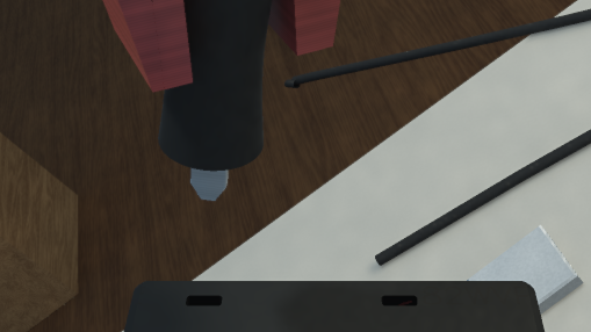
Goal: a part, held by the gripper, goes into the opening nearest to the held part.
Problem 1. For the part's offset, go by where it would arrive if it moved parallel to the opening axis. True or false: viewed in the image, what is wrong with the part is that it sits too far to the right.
True
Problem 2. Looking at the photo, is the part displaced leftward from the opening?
No
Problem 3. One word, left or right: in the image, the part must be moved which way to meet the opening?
left
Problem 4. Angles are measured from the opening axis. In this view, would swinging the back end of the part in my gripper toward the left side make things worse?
No
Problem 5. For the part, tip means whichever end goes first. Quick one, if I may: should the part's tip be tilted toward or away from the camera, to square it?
Toward
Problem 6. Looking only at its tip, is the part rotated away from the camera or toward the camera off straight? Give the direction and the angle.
Away from the camera, 4°
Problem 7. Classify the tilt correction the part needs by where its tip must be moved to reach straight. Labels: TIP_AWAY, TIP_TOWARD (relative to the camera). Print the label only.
TIP_TOWARD
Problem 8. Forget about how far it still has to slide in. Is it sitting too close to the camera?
Yes
